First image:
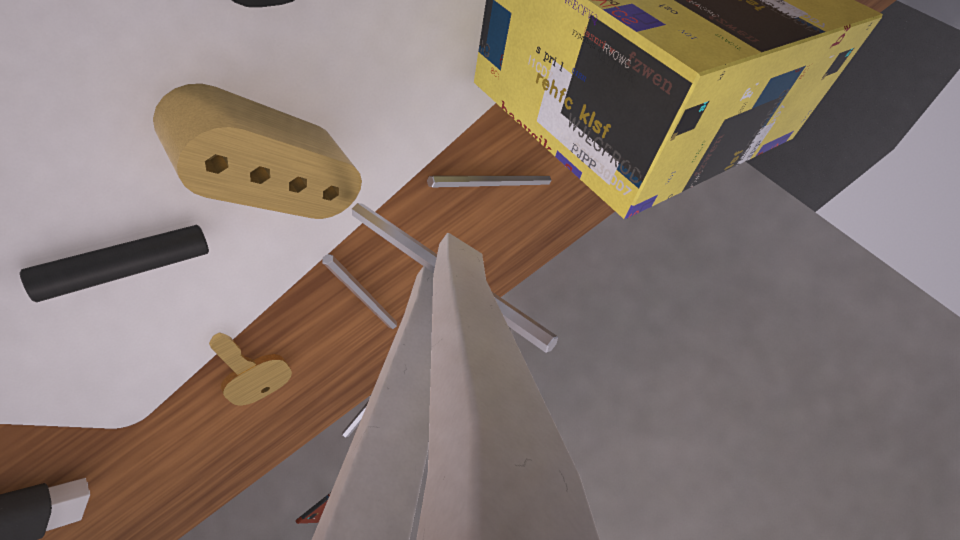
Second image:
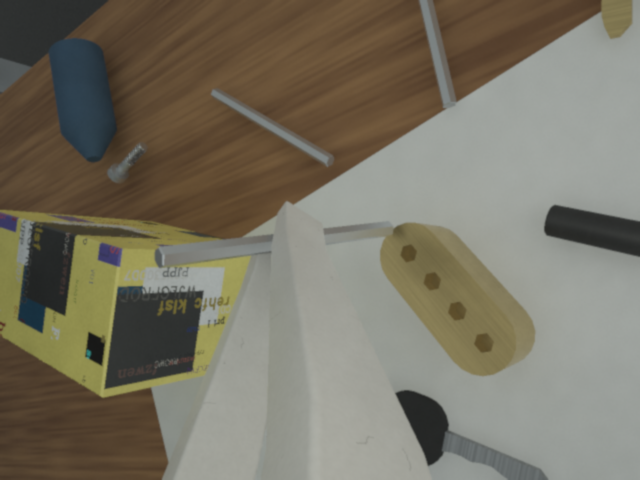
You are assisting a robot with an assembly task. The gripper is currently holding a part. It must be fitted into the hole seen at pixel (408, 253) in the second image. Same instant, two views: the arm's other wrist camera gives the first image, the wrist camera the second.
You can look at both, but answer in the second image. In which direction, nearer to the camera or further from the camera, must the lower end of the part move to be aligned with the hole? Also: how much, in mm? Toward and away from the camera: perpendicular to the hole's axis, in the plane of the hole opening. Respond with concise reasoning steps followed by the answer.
The second image: tip at [388, 228], hole at [408, 253]
The first image: tip at [357, 209], hole at [330, 193]
Let g be the gap along the axis, d the offset away from the second image's camera, and s the offset downward in the second image
s ≈ -6.8 mm
In the second image it looks 6.1 mm out along the axis: 0.45 g + 0.89 d + 0.04 s = 6.1
In the first image it looks 7.9 mm out along the axis: 0.73 g + 0.19 d - 0.66 s = 7.9
Solving: g = 3.2 mm, d = 5.5 mm
Final answer: 5.5 mm nearer
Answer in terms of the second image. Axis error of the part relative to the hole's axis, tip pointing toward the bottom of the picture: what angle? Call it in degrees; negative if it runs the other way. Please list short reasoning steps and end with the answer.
Tip at [388, 228]
50 mm back along its center line: [247, 246]
If it were straight, that would be at [278, 216]
The difference has a component of 32.8 px toward the bottom of the picture
At about 4.39 px/mm, that's 32.8 / 4.39 = 7.5 mm
Its tail end leans asin(7.5 / 50) = 9° that way, so its tip points toward the top of the picture
Final answer: -9
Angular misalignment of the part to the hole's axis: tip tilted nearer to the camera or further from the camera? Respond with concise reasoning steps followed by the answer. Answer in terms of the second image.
Tip at [388, 228]
50 mm back along its center line: [247, 246]
If it were straight, that would be at [278, 216]
The difference has a component of 33.0 px further from the camera
At about 3.26 px/mm, that's 33.0 / 3.26 = 10.1 mm
Its tail end leans asin(10.1 / 50) = 12° that way, so its tip points nearer to the camera
Final answer: Nearer
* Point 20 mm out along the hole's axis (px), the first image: [364, 239]
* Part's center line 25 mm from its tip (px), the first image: [413, 248]
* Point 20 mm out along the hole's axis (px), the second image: [374, 251]
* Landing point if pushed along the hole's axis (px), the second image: [393, 229]
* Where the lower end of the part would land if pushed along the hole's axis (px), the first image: [352, 202]
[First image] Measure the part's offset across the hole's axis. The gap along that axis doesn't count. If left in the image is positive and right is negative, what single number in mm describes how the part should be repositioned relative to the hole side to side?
+3.3 mm
